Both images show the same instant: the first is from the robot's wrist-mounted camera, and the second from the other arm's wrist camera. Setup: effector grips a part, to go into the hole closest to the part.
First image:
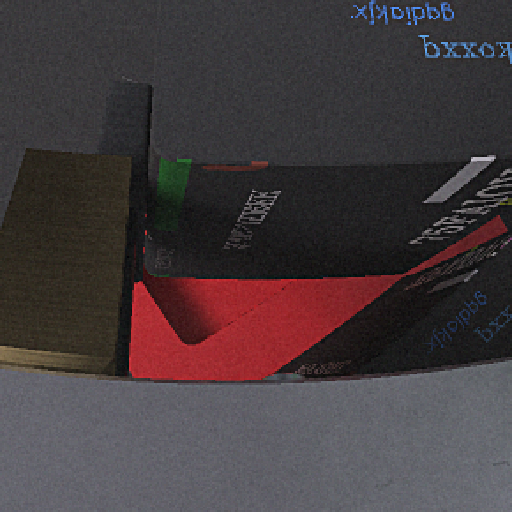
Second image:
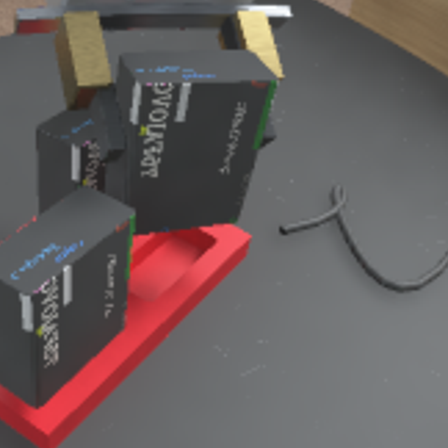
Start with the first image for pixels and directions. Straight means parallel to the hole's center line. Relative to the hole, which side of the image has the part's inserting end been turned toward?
Right
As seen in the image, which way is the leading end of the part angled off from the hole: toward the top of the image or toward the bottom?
bottom
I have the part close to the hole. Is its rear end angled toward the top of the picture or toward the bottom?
Top
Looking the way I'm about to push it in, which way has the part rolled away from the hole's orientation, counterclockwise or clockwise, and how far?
Clockwise, 35°.
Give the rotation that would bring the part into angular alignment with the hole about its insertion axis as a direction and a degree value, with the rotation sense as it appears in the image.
anticlockwise 35 deg
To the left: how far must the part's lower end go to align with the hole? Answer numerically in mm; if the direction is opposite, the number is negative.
0.0
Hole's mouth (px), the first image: x=256, y=245
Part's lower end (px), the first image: x=281, y=222
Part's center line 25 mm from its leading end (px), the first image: x=306, y=188
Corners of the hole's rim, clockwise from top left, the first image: x=129, y=262, x=316, y=147, x=374, y=223, x=187, y=350
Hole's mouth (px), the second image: x=164, y=257
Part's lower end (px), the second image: x=171, y=211
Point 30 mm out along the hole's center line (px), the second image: x=171, y=207
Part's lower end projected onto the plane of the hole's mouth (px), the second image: x=164, y=257
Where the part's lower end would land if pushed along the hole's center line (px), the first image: x=256, y=245
